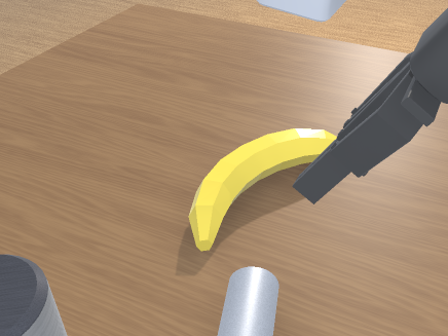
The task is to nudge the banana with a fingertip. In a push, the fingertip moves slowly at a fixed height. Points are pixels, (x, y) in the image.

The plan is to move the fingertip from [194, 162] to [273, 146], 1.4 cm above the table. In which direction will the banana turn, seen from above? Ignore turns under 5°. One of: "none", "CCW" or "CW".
CW
